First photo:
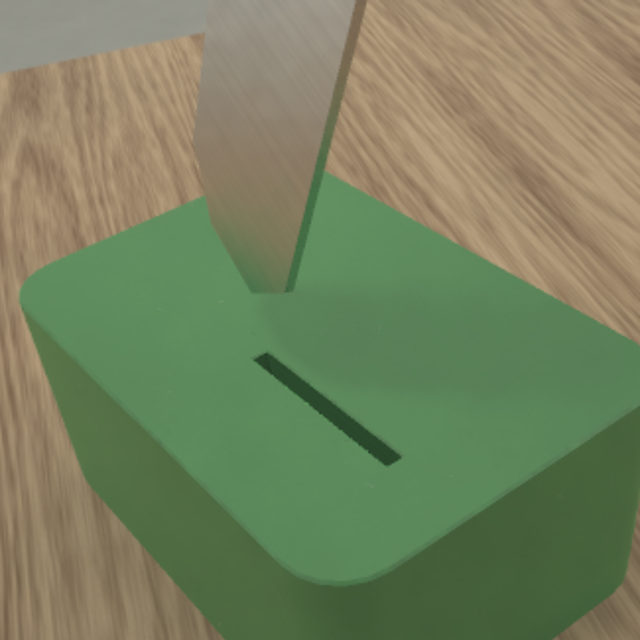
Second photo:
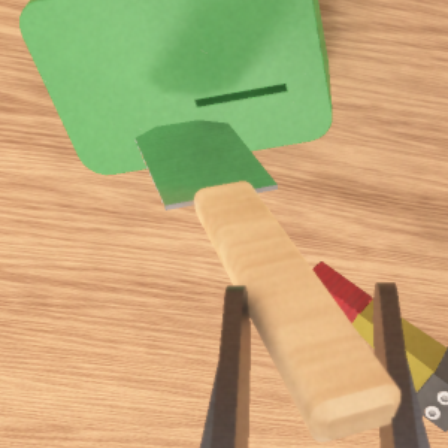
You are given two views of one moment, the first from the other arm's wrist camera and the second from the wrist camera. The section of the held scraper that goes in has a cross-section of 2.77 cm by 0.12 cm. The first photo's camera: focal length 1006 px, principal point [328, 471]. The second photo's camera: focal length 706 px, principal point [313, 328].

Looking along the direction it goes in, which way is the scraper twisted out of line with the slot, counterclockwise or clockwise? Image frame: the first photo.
It's twisted 9.3° clockwise out of line.
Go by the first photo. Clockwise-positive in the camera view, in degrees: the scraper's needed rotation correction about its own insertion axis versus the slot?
-9.3°
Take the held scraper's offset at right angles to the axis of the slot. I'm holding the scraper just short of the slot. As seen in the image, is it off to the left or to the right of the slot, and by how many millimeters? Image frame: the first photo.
To the left, 8.5 mm
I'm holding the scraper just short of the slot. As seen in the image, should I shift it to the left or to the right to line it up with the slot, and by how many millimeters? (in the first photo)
To the right, 8.5 mm
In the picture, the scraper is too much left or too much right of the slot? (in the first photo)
Too much left
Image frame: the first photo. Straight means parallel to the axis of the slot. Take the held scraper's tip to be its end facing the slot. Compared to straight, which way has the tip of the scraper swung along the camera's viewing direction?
Away from the camera
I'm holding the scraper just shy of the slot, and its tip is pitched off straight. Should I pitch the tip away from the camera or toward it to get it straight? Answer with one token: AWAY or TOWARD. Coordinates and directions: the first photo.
TOWARD
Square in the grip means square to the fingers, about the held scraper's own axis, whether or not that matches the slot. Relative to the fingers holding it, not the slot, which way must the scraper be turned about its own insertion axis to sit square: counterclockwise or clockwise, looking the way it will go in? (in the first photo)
Clockwise
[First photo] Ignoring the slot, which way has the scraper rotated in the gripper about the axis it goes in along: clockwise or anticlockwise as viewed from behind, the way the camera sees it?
anticlockwise
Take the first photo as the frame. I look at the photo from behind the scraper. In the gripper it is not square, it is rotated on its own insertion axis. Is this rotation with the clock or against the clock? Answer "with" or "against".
against
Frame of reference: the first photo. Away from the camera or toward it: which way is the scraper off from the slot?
away
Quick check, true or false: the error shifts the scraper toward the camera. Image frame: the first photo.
False
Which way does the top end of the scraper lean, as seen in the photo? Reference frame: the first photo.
Right
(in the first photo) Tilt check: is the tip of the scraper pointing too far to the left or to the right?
left
